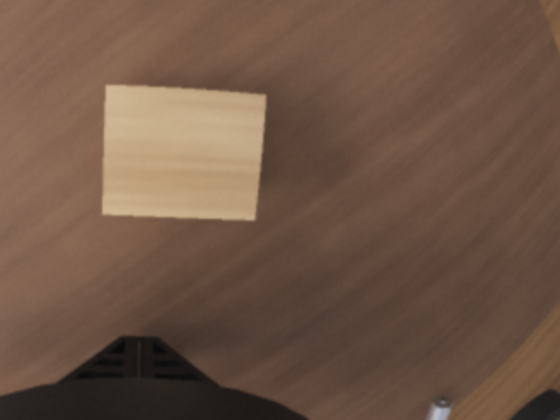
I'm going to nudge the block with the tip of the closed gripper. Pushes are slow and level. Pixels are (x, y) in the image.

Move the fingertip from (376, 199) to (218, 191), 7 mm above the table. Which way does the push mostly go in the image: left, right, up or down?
left

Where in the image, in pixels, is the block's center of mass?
(178, 147)

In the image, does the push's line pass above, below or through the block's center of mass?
Below it

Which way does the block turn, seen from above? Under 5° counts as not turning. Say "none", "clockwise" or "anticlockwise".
clockwise
